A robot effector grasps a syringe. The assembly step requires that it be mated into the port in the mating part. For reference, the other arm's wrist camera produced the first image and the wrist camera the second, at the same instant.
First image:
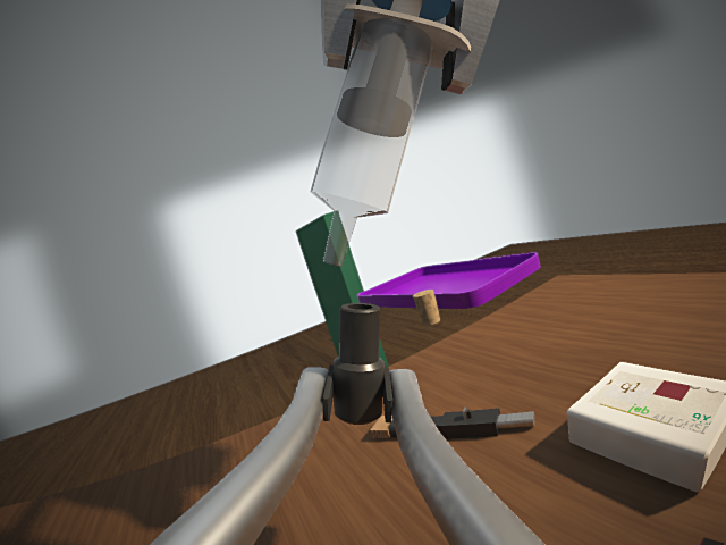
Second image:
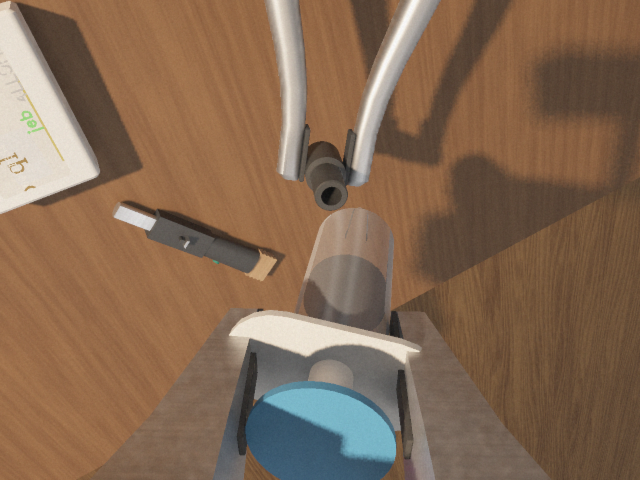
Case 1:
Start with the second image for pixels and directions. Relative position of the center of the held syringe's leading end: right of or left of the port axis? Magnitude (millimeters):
Right, 6.2 mm
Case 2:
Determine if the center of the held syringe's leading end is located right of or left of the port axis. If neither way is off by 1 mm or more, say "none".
Right
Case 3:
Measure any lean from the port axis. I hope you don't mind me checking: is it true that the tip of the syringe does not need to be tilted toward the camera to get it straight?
No
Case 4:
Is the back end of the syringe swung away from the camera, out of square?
No
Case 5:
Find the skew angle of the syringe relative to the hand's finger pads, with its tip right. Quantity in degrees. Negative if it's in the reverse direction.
7
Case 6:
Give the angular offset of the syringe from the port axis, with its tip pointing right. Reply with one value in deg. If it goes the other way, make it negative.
13
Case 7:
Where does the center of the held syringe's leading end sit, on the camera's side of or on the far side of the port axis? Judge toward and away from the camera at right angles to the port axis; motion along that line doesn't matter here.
Far side
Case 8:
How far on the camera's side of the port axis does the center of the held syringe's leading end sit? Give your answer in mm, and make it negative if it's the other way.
-3.1
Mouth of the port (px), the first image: (360, 306)
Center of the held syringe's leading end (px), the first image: (332, 263)
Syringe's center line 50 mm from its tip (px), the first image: (384, 77)
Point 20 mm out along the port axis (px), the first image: (361, 225)
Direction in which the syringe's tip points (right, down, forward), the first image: [-0.26, 0.96, 0.09]
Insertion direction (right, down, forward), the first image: [-0.02, 0.99, 0.12]
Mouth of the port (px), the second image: (331, 196)
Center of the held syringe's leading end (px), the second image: (360, 215)
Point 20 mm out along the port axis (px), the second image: (340, 229)
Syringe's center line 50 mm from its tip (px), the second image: (340, 326)
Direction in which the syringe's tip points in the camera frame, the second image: [0.14, -0.49, 0.86]
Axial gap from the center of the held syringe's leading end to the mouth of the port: 10.6 mm
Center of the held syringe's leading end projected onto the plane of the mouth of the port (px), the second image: (354, 198)
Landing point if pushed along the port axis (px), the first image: (332, 306)
